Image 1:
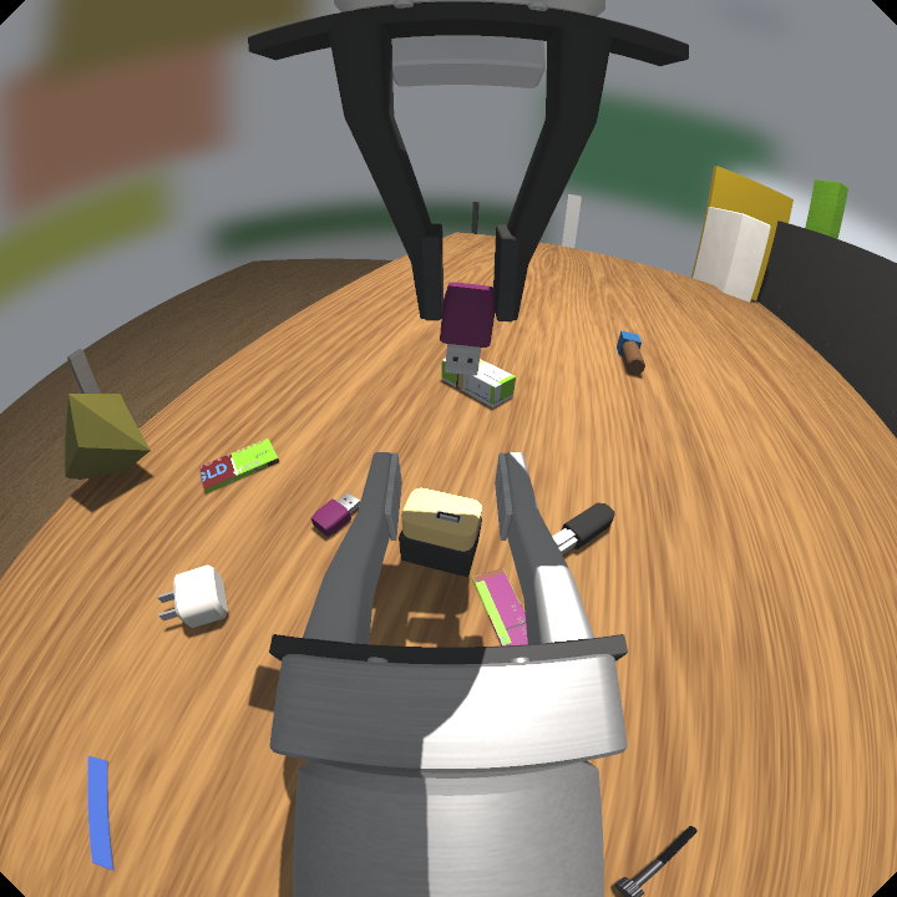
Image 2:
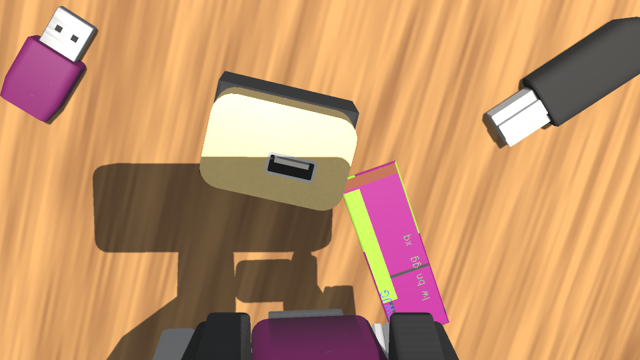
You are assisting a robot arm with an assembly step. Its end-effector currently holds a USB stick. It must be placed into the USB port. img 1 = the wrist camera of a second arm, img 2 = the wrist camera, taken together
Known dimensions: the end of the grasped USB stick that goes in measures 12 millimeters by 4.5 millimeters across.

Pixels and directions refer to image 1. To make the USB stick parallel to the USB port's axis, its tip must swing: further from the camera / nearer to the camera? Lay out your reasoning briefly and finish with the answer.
Tip at [460, 372]
30 mm back along its center line: [470, 292]
If it were straight, that would be at [465, 294]
The difference has a component of 2.7 px further from the camera
At about 0.84 px/mm, that's 2.7 / 0.84 = 3.2 mm
Its tail end leans asin(3.2 / 30) = 6° that way, so its tip points nearer to the camera
=> Further
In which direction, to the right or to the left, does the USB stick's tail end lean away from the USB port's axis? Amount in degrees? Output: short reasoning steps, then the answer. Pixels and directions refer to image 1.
Tip at [460, 372]
30 mm back along its center line: [470, 292]
If it were straight, that would be at [465, 294]
The difference has a component of 4.9 px to the right
At about 2.99 px/mm, that's 4.9 / 2.99 = 1.6 mm
Its tail end leans asin(1.6 / 30) = 3° that way, so its tip points to the left
=> 3° right
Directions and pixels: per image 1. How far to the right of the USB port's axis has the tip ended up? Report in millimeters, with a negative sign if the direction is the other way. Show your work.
Tip at [460, 372], USB port at [448, 517]
Gap along the axis ≈ 88.1 mm
Pushed straight in, it lands at [451, 524]
Its miss has a component of 3.2 px to the right
Scale that way ≈ 1.92 px/mm
Offset = 3.2 / 1.92 = 1.7 mm
=> 1.7
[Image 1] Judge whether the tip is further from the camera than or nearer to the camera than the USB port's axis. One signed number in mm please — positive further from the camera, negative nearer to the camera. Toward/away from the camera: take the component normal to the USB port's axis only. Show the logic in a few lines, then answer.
Image 1: tip at [460, 372], USB port at [448, 517]
Image 2: tip at [305, 322], USB port at [290, 167]
Let g be the gap along the axis, d the offset away from image 1's camera, and s the offset to the right in image 1
s ≈ 1.7 mm
In image 1 it looks 52.6 mm out along the axis: 0.64 g + 0.77 d = 52.6
In image 2 it looks 25.5 mm out along the axis: 0.24 g - 0.97 d + 0.04 s = 25.5
Solving: g = 87.6 mm, d = -4.5 mm
=> -4.5
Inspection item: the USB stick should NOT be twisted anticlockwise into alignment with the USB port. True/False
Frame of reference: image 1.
True
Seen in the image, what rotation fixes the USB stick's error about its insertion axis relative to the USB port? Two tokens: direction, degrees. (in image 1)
clockwise 14
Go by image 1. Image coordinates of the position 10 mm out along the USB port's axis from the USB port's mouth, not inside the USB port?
[449, 504]
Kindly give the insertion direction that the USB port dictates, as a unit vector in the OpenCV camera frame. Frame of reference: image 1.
[-0.04, 0.76, 0.64]
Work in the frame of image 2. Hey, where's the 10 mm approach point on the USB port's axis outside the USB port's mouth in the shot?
[291, 176]
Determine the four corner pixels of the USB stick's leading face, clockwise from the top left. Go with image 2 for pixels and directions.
[268, 311], [341, 308], [341, 334], [268, 337]
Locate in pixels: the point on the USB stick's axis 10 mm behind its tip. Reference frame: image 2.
[310, 344]
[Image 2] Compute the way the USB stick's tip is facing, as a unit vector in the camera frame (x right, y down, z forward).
[-0.10, -0.15, 0.98]
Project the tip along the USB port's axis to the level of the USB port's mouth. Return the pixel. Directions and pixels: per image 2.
[296, 184]
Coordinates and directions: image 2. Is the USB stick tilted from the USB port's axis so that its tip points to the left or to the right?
Left
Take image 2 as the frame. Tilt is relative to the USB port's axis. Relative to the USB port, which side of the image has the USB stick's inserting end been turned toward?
Left
